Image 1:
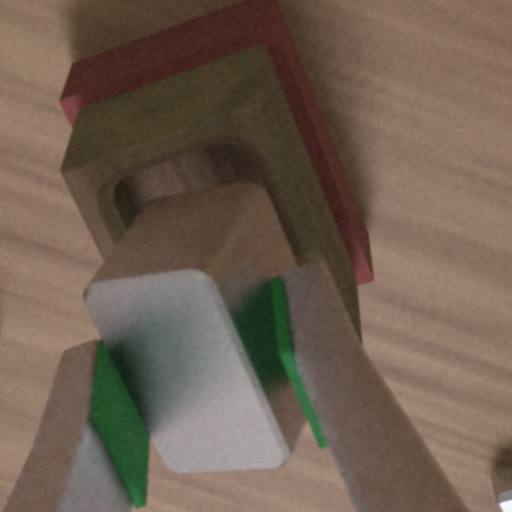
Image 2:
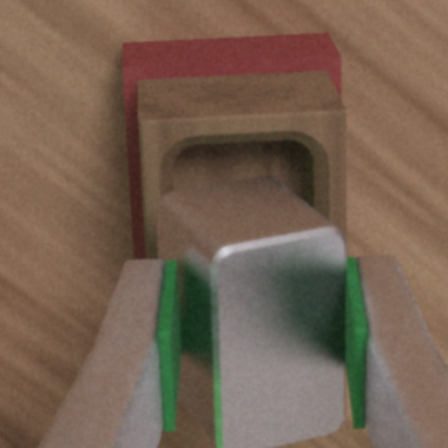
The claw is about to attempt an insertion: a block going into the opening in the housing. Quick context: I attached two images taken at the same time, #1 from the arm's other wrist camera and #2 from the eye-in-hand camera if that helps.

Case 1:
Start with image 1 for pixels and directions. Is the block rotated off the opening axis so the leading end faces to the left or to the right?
Right

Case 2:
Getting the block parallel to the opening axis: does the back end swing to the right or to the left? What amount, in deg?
17° right

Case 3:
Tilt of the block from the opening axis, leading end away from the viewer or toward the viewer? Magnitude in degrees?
7° toward

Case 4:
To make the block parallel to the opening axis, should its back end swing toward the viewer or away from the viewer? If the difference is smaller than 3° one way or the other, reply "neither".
Toward

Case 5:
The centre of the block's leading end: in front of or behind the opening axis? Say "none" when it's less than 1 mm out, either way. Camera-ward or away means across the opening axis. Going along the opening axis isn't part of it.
In front

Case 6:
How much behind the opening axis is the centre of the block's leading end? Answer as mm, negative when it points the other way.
-2.4
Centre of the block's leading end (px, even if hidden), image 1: (240,282)
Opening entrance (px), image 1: (214,262)
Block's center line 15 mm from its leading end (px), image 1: (202,350)
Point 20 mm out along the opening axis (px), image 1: (208,340)
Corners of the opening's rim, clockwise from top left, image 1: (102,189), (242,142), (322,332), (189,371)
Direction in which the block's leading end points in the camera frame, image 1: [0.38, -0.53, 0.76]
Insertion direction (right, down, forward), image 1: [0.09, -0.47, 0.88]
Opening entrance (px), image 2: (246,249)
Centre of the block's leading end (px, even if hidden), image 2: (220,281)
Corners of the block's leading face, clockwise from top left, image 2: (158,196), (275,176), (278,359), (167,384)
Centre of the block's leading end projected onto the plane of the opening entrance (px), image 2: (216,255)
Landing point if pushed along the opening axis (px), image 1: (242,249)
